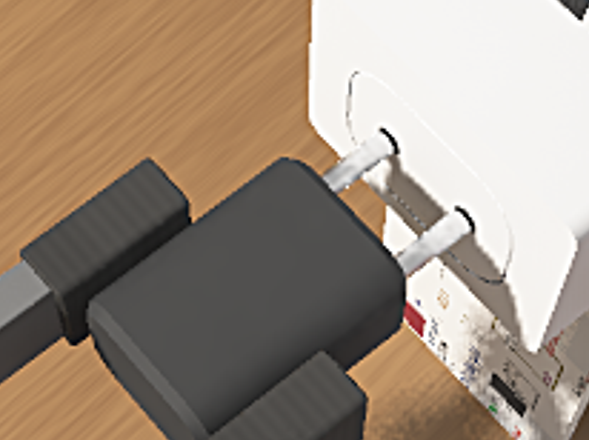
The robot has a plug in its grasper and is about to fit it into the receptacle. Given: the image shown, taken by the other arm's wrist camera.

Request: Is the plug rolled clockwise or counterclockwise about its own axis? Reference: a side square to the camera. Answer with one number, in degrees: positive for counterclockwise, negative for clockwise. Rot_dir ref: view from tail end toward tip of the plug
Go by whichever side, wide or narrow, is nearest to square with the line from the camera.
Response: 18

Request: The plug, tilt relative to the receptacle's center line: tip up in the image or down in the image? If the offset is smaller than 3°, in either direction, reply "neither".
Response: neither

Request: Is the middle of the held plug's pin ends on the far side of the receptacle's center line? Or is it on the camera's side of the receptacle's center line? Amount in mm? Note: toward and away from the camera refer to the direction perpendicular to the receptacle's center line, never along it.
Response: far side, 0.3 mm

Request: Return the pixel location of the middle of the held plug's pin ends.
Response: [424, 179]

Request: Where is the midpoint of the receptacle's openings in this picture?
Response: [426, 179]

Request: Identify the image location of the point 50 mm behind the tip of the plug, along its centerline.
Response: [190, 359]

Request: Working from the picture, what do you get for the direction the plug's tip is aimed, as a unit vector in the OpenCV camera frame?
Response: [0.78, -0.60, 0.20]

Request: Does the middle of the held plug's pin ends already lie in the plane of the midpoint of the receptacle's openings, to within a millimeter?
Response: yes

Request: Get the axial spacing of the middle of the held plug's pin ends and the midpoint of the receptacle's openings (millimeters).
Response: 0.2 mm

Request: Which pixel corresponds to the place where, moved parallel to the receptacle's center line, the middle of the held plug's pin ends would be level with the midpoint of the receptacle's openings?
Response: [425, 179]

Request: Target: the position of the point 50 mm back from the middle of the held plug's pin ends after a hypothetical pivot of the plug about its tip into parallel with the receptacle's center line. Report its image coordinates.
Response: [190, 359]

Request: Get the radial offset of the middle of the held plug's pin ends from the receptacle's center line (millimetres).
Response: 0.3 mm
